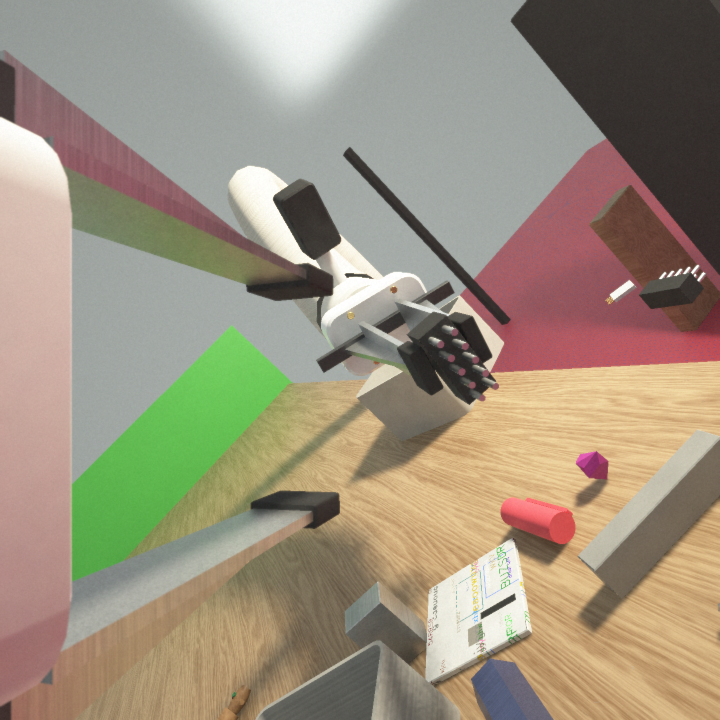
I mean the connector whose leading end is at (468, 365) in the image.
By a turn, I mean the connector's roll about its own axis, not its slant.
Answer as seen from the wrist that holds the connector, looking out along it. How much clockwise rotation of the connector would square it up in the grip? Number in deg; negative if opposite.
-10
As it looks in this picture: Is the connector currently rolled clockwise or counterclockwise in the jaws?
counterclockwise
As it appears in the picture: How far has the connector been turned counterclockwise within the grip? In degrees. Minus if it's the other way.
+10
